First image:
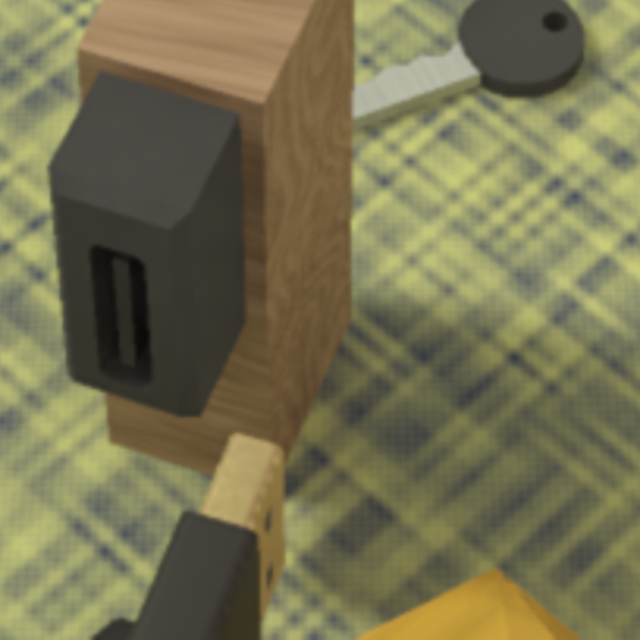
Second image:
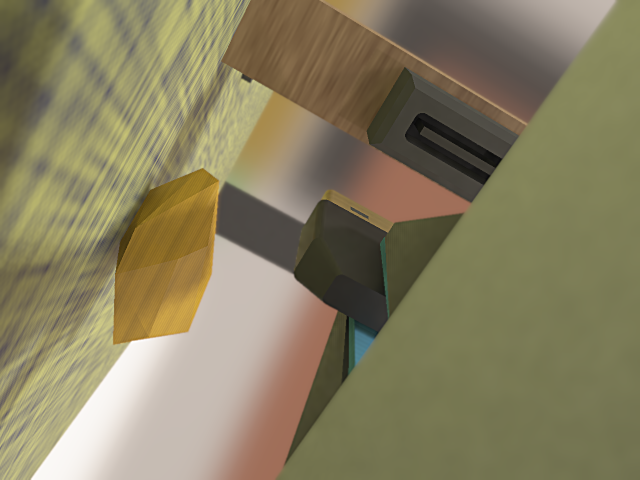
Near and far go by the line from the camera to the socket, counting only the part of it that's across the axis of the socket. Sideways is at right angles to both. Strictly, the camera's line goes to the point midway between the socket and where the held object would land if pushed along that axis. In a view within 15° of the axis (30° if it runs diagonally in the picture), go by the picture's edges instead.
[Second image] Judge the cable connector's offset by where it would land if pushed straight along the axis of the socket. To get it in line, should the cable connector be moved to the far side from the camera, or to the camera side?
To the camera side, 4.3 mm.
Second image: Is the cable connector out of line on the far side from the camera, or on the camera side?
On the far side from the camera, 4.3 mm.
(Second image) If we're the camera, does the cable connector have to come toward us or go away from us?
toward us
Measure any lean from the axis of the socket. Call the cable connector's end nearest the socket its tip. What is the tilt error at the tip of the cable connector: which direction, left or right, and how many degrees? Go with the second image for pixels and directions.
Right, 2°
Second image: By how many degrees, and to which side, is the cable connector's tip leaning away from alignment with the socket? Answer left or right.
2 degrees, right
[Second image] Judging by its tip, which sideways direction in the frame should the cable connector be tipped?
Left
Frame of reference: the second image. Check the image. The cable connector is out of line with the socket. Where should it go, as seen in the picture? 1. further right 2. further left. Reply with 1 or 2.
1
